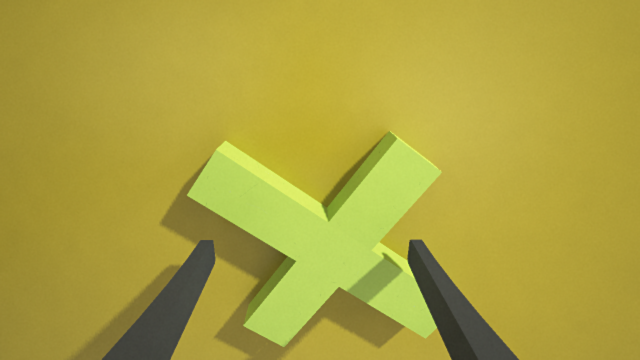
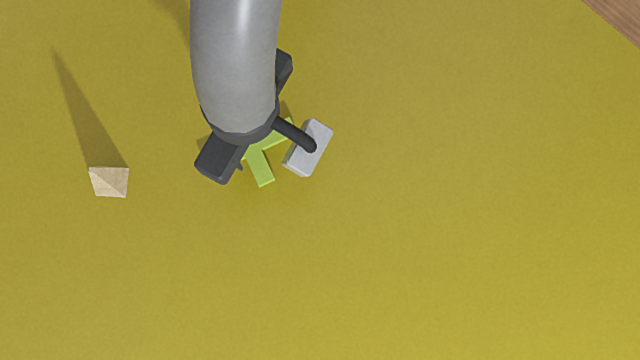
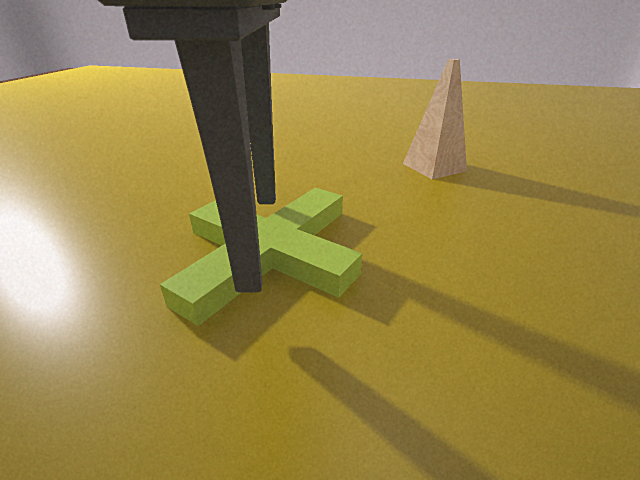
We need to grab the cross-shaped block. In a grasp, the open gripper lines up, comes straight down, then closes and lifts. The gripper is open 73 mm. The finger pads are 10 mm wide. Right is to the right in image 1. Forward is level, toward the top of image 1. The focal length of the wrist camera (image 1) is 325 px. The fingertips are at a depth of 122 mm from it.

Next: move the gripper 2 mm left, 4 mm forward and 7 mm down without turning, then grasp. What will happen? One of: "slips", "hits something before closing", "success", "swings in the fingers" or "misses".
success
